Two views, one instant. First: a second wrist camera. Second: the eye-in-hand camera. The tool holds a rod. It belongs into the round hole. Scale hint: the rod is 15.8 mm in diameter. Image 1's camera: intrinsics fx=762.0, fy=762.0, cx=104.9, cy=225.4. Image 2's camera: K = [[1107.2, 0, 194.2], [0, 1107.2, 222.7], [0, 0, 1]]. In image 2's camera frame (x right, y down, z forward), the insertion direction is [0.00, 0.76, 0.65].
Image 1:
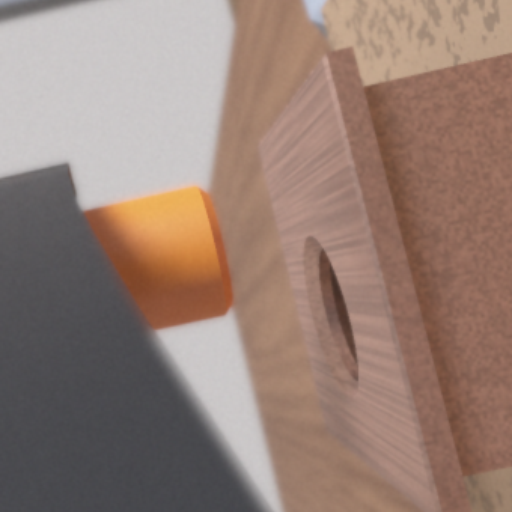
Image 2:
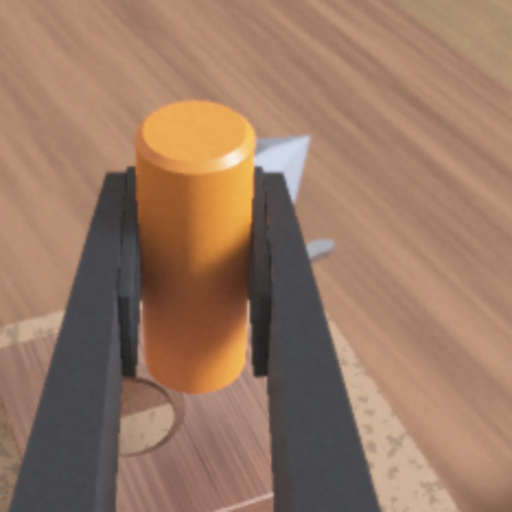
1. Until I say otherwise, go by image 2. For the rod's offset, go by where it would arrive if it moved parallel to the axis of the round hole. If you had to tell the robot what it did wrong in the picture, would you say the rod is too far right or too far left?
I'd say it's too far right.

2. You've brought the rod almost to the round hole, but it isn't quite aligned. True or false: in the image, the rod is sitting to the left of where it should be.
False

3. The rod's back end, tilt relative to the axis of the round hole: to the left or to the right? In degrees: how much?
0.0°
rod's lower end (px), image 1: [219, 248]
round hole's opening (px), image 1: [328, 316]
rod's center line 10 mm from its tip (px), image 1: [136, 266]
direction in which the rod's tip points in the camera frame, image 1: [0.98, -0.22, -0.05]
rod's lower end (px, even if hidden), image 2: [194, 359]
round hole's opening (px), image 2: [124, 407]
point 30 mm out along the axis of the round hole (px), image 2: [115, 273]
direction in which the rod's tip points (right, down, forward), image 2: [0.00, 0.76, 0.65]
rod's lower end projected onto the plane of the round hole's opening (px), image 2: [194, 407]
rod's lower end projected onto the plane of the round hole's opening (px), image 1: [314, 227]
